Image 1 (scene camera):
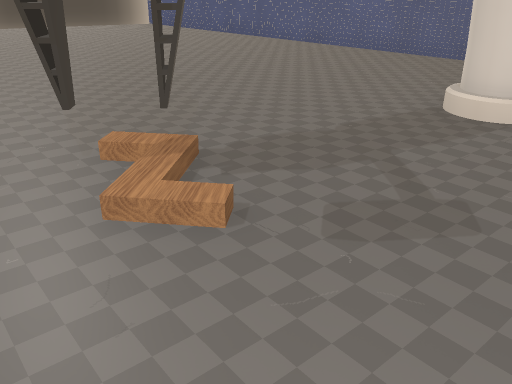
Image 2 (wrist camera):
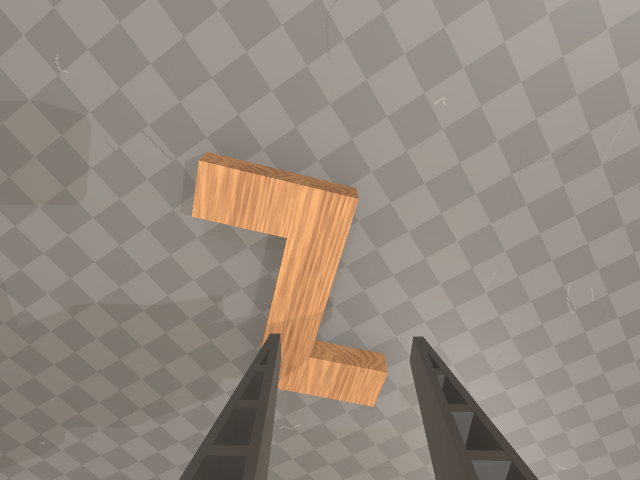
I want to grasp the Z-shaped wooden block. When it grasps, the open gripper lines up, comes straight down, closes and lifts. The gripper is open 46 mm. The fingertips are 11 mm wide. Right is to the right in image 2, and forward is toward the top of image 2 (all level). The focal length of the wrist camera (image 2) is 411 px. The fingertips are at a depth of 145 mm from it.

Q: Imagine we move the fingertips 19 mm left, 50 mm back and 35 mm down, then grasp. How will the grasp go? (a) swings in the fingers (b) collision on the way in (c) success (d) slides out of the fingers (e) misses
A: b

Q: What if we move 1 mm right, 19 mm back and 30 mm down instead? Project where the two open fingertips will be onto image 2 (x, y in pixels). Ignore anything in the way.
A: [290, 335] and [395, 337]
